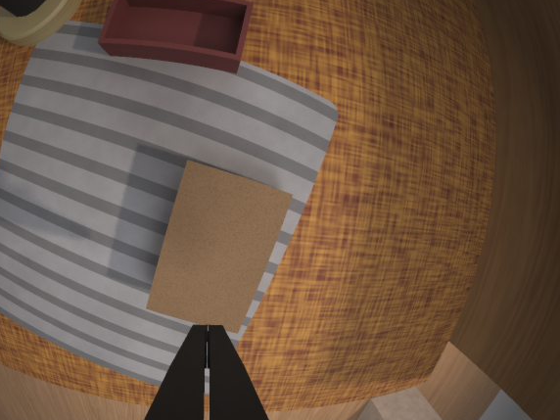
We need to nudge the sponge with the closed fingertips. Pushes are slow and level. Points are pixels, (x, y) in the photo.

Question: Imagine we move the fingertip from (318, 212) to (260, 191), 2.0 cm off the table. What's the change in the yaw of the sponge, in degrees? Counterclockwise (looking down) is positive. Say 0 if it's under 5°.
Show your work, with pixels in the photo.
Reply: In the photo, it goes mostly left.
The center of mass is at (214, 249).
The push's line passes above the center of mass.
Pushing left, above the center of mass, turns it counterclockwise.
Answer: 18
